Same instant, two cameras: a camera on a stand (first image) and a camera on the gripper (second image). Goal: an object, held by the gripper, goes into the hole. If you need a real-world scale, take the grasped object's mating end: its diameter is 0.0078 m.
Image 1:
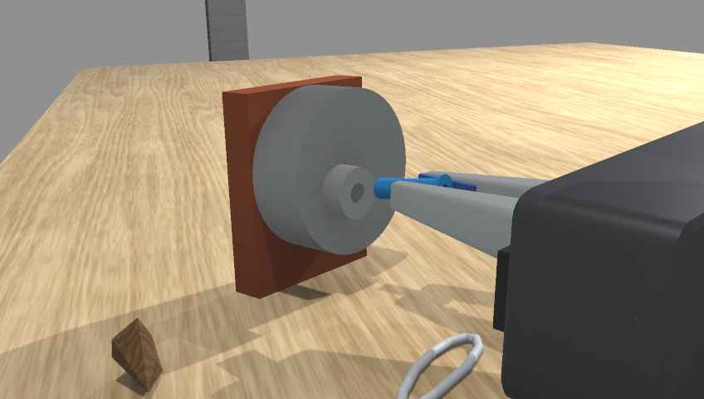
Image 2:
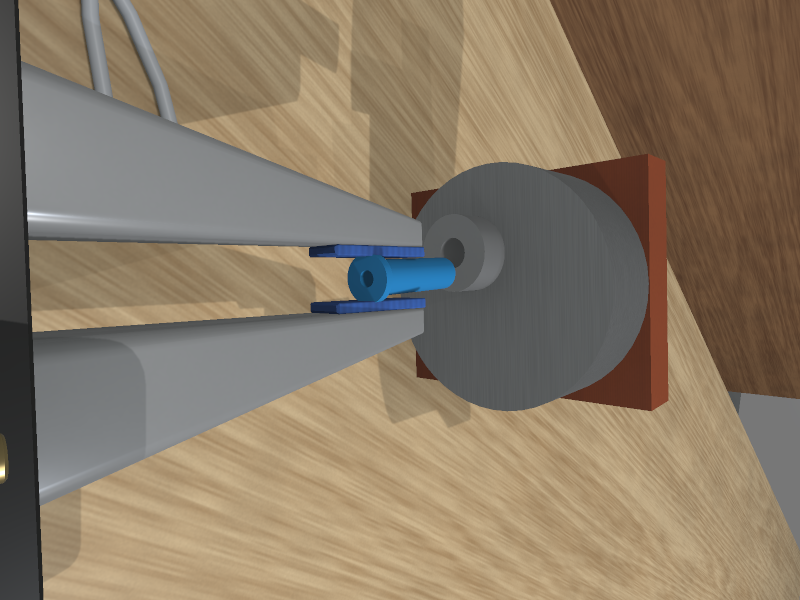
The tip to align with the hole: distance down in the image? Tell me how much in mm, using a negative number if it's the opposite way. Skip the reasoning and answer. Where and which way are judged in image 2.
-5
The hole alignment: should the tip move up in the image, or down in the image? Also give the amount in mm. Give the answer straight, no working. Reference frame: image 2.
up, 5 mm
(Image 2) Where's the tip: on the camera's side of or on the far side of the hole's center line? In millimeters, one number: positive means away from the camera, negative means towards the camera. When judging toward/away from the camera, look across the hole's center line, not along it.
-2
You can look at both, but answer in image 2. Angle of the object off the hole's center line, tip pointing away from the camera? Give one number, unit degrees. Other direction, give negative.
7
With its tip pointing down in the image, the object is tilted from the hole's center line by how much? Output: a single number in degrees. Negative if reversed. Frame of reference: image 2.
-1
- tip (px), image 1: x=380, y=188
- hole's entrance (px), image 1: x=357, y=193
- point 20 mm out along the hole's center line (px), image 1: x=399, y=200
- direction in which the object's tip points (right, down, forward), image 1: [-0.76, -0.01, 0.65]
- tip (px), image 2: x=441, y=273
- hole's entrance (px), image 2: x=452, y=253
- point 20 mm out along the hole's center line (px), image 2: x=400, y=252
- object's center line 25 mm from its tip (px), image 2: x=380, y=277
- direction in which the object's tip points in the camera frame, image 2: [0.58, -0.07, 0.81]
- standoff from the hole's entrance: 7 mm
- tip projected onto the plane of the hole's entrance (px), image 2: x=458, y=272
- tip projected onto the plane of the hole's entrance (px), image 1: x=366, y=186
